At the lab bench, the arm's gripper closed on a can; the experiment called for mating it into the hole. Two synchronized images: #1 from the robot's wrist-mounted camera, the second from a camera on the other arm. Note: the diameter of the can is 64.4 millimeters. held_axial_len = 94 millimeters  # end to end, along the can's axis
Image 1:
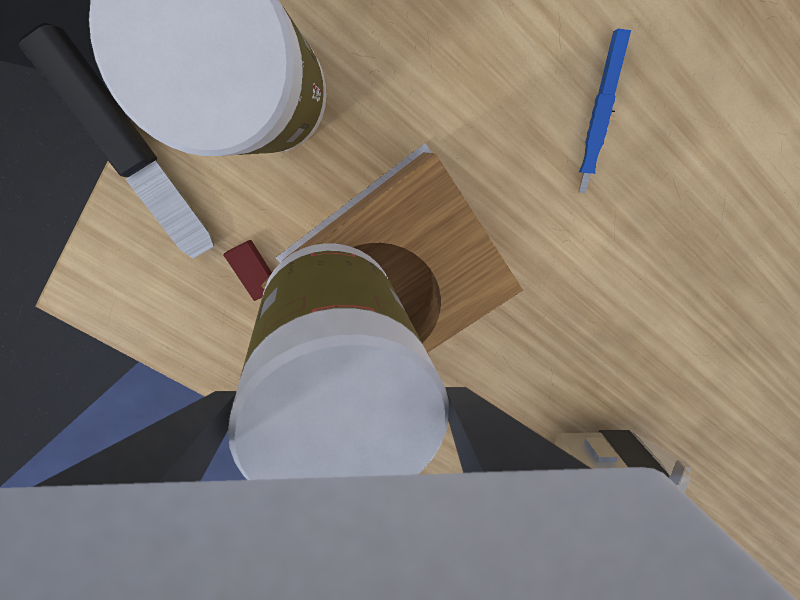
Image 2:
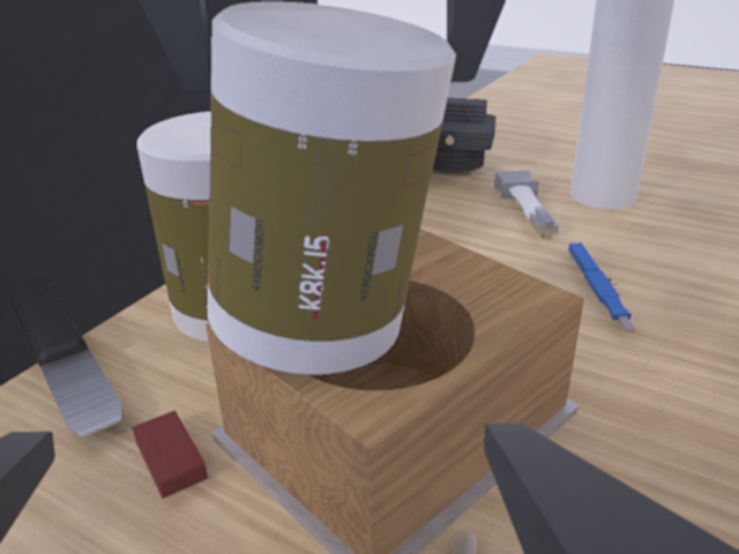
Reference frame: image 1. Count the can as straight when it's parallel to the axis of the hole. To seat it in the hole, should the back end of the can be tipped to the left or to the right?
left
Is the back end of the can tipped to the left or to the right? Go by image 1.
right
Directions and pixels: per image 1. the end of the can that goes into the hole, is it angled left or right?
left
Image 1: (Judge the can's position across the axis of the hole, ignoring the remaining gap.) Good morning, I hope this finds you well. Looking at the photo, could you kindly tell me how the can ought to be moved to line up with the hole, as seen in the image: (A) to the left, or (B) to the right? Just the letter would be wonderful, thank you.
B
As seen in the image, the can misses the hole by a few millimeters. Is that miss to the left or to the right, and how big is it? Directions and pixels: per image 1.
To the left, 24.3 mm
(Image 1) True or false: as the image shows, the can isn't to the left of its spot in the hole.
False
